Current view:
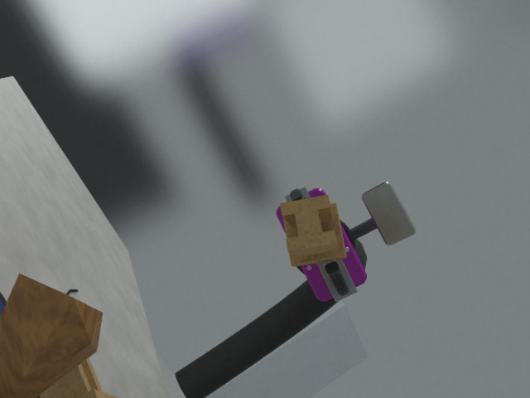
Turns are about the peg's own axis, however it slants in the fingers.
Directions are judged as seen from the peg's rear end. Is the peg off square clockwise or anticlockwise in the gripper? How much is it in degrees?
Anticlockwise, 16.2°
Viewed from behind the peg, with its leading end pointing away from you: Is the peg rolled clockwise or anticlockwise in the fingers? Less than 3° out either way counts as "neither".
Anticlockwise
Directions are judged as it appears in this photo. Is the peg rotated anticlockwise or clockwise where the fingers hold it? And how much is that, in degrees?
Clockwise, 16.2°
